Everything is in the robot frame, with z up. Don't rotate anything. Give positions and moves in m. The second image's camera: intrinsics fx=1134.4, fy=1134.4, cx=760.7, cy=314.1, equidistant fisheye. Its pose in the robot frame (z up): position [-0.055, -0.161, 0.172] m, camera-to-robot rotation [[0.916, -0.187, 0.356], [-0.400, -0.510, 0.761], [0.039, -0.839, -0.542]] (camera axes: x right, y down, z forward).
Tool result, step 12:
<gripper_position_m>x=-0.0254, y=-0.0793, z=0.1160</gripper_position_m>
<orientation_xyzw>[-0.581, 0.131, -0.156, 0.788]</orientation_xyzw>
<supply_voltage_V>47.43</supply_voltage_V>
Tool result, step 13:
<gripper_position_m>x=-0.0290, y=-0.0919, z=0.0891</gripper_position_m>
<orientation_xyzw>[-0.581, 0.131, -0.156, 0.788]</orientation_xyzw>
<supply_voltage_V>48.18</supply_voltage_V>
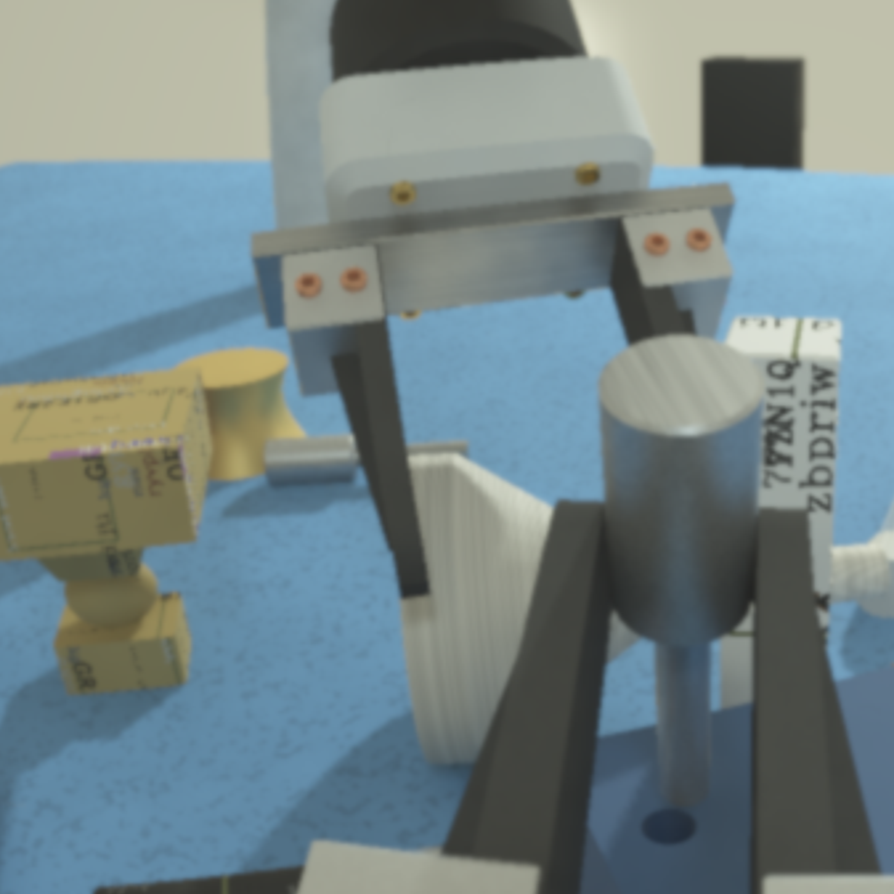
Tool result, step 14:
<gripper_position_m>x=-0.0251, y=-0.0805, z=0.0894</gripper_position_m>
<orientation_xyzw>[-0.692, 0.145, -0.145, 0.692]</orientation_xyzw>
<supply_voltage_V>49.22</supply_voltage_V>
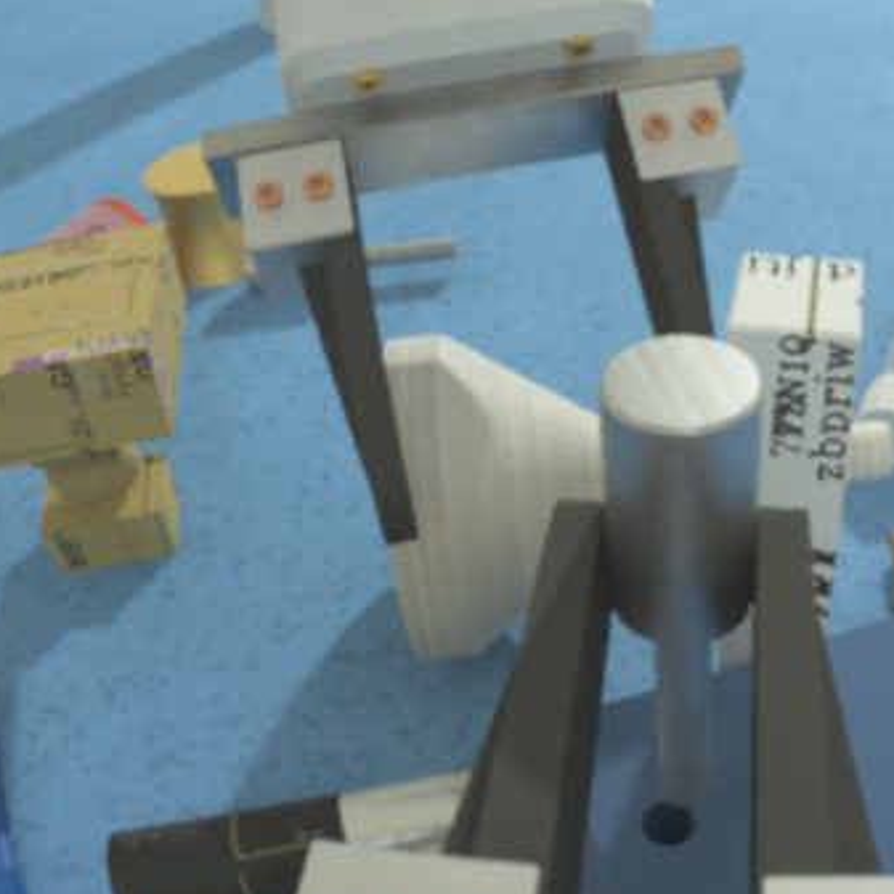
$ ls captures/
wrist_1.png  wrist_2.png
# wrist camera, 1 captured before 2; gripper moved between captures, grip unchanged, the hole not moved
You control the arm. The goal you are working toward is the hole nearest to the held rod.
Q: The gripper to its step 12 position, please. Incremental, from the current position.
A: x=-0.0003, y=0.0012, z=0.0266
